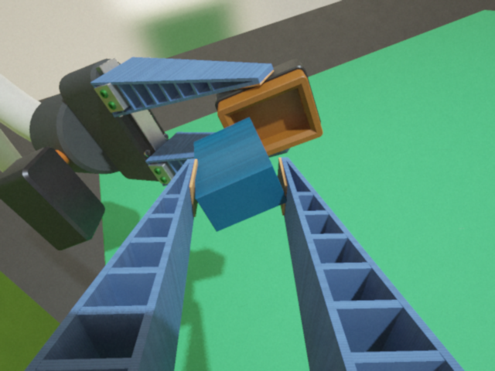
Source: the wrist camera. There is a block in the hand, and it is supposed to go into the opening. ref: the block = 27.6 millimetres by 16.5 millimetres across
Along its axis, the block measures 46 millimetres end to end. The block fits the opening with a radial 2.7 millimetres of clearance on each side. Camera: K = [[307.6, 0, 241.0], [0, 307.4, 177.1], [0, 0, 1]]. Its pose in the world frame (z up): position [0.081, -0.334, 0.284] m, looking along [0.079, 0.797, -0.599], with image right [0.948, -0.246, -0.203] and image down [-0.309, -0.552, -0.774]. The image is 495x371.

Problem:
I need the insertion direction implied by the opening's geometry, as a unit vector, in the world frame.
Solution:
[0.22, 0.97, -0.05]
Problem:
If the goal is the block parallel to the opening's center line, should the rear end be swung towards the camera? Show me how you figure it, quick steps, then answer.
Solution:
If it were straight, the block would be seen about 28° from end-on
It's seen about 25° from end-on
Its rear end leans 28 - 25 = 3° towards the camera, so its tip points away from the camera
Final answer: no
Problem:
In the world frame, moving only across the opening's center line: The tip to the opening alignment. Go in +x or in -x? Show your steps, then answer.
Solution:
Move right ≈ 20.7 mm, along [0.97, -0.23, -0.11]
Move away from the camera ≈ -5.6 mm, along [-0.12, -0.03, -0.99]
x: 20.7 × 0.97 + -5.6 × -0.12 = 20.8 mm
Final answer: +x
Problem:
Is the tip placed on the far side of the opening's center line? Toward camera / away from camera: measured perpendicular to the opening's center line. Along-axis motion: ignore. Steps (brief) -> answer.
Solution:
Tip at [228, 144], opening at [271, 124]
Gap along the axis ≈ 5.3 mm
Pushed straight in, it lands at [228, 139]
Its miss has a component of 10.8 px away from the camera
Scale that way ≈ 1.91 px/mm
Offset = 10.8 / 1.91 = 5.7 mm
Final answer: yes
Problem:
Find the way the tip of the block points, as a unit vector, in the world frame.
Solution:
[0.09, 0.99, -0.08]
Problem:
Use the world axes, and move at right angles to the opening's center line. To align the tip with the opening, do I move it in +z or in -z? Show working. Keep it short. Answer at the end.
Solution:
Move right ≈ 20.7 mm, along [0.97, -0.23, -0.11]
Move away from the camera ≈ -5.6 mm, along [-0.12, -0.03, -0.99]
z: 20.7 × -0.11 + -5.6 × -0.99 = 3.3 mm
Final answer: +z
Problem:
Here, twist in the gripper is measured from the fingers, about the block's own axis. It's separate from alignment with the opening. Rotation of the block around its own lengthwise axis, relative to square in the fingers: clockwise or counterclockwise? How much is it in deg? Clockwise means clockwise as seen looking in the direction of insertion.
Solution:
counterclockwise, 22°
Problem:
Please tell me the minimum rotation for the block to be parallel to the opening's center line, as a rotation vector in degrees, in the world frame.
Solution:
[2, -1, -8]
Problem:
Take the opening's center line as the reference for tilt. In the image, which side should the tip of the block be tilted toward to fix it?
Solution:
Right
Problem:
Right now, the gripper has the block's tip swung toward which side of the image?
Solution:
Left
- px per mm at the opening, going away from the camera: 2.0
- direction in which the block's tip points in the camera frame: [-0.14, -0.51, 0.85]
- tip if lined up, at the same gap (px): [272, 129]
